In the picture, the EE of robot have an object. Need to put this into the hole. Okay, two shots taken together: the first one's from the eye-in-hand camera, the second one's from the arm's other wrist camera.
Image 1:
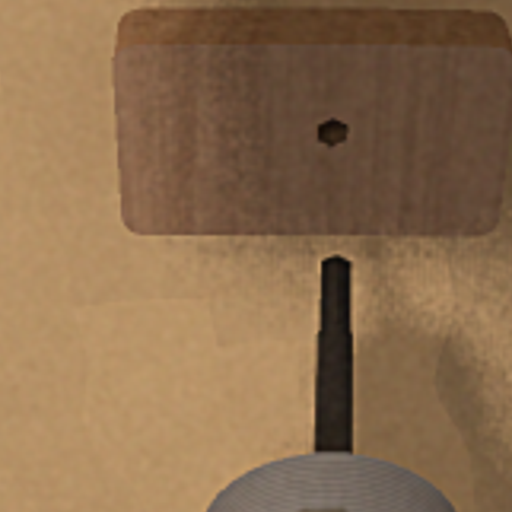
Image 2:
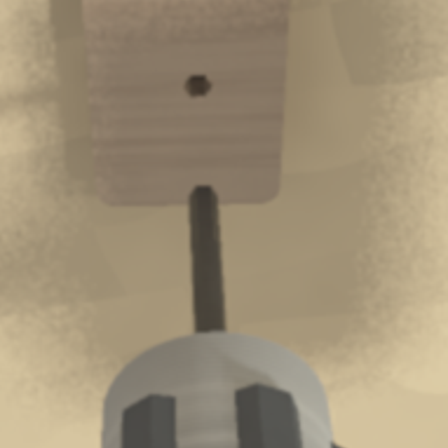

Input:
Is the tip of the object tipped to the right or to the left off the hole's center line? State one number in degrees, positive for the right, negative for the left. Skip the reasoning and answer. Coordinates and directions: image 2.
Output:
0
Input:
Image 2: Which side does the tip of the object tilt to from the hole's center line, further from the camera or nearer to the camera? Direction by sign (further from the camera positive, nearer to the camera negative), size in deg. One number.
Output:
+3
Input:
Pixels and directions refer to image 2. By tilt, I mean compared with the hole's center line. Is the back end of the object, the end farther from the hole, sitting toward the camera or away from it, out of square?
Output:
Toward the camera
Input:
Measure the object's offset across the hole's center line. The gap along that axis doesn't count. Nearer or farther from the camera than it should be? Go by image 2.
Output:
nearer
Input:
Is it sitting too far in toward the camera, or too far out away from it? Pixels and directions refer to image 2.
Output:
Too far in toward the camera
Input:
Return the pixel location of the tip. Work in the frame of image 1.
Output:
(336, 266)
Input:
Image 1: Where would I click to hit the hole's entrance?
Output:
(332, 133)
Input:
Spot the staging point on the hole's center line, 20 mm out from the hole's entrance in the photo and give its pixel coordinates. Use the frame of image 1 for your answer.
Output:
(343, 251)
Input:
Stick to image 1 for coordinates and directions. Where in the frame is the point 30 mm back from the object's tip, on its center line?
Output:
(332, 505)
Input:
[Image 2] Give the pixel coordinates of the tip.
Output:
(203, 195)
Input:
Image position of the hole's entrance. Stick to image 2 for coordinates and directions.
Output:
(197, 86)
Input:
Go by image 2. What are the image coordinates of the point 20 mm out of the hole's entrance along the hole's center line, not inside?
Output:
(202, 187)
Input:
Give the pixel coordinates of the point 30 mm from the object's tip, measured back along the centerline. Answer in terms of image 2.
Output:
(213, 384)
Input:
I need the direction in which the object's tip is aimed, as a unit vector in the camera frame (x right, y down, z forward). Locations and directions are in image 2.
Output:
[0.00, -0.62, 0.78]
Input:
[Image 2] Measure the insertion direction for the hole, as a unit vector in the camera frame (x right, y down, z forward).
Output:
[0.00, -0.67, 0.74]
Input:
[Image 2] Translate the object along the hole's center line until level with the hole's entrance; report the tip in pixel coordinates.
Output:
(198, 81)
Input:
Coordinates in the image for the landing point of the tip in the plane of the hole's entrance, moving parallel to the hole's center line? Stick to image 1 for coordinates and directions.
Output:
(325, 133)
